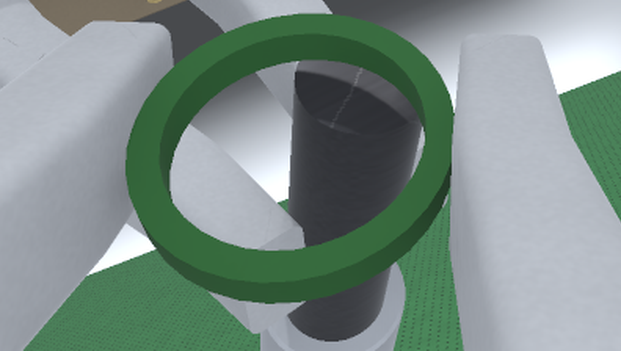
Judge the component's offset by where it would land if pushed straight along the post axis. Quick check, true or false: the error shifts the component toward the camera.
True
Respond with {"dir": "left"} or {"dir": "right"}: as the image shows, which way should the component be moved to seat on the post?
{"dir": "right"}
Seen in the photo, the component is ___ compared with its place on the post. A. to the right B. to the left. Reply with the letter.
B
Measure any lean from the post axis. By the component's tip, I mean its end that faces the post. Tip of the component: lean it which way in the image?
Left
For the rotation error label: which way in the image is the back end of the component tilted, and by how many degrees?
Left, 8°
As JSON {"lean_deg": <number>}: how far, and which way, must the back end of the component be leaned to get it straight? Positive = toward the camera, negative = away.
{"lean_deg": -2}
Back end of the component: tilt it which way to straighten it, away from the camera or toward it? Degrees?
Away from the camera, 2°
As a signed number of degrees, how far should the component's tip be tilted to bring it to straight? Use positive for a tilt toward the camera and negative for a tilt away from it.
+2°
